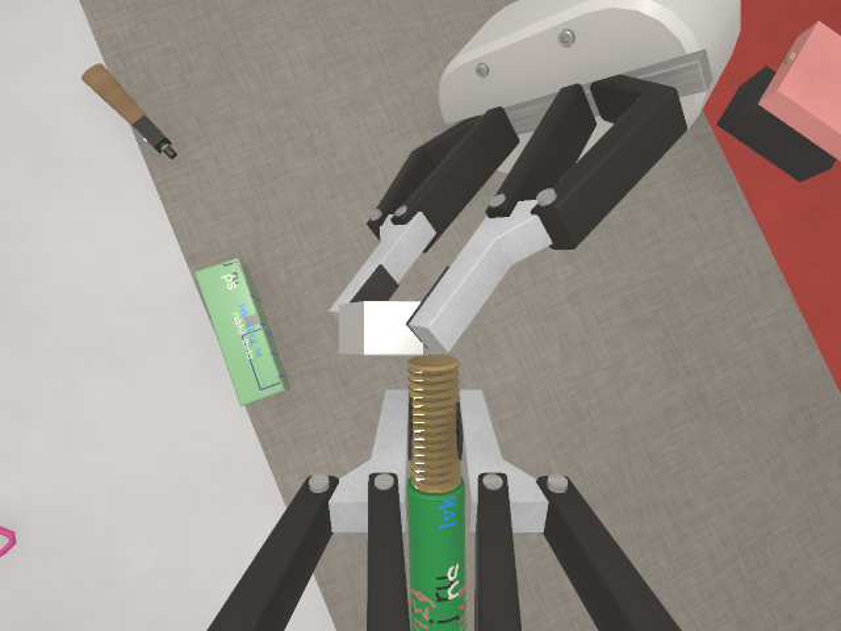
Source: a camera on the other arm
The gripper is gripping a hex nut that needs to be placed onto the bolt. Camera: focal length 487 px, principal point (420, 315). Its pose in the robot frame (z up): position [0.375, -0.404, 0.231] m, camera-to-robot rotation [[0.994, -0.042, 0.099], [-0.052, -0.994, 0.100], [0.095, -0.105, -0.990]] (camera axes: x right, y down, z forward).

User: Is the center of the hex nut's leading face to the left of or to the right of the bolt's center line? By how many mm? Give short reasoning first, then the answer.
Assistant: Leading end at (392, 354), bolt at (433, 360)
Gap along the axis ≈ 4.5 mm
Pushed straight on, it lands at (393, 369)
Its miss has a component of 40.4 px to the left
Scale that way ≈ 3.48 px/mm
Offset = 40.4 / 3.48 = 11.6 mm
So: 11.6 mm left
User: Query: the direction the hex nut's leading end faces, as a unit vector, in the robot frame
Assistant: [-0.05, -1.00, -0.05]
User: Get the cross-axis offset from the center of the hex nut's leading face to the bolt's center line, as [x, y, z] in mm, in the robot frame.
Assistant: [12.3, 2.2, -7.6]
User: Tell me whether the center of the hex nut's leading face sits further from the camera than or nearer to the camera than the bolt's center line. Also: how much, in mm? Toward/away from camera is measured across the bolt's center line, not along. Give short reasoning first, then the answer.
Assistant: Leading end at (392, 354), bolt at (433, 360)
Gap along the axis ≈ 4.5 mm
Pushed straight on, it lands at (393, 369)
Its miss has a component of 8.5 px nearer to the camera
Scale that way ≈ 0.96 px/mm
Offset = 8.5 / 0.96 = 8.9 mm
So: 8.9 mm nearer
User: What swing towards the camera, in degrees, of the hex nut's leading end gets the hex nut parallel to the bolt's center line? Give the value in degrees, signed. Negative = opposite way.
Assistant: -13
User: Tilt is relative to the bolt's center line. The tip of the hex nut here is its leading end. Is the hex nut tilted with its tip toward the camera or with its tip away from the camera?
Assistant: It's tilted 13° with its tip toward the camera.
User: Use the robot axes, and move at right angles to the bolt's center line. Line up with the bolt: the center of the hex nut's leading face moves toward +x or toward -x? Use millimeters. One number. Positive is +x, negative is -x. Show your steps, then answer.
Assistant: Move to the right ≈ 11.6 mm, along [1.00, -0.02, 0.08]
Move further from the camera ≈ 8.9 mm, along [0.08, 0.27, -0.96]
x: 11.6 × 1.0 + 8.9 × 0.08 = 12.3 mm
So: +12.3
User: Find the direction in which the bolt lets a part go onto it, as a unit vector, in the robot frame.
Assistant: [0.00, -0.96, -0.27]
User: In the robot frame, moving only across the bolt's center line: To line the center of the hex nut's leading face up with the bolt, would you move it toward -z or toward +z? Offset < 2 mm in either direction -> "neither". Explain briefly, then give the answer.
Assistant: Move to the right ≈ 11.6 mm, along [1.00, -0.02, 0.08]
Move further from the camera ≈ 8.9 mm, along [0.08, 0.27, -0.96]
z: 11.6 × 0.08 + 8.9 × -0.96 = -7.6 mm
So: -z
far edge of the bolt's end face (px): (432, 354)
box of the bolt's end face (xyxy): [409, 354, 457, 367]
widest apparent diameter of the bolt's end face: 49 px
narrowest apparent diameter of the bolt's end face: 13 px
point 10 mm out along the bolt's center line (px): (432, 327)
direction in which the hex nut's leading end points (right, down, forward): [-0.01, 1.00, -0.05]
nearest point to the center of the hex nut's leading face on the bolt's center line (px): (433, 345)
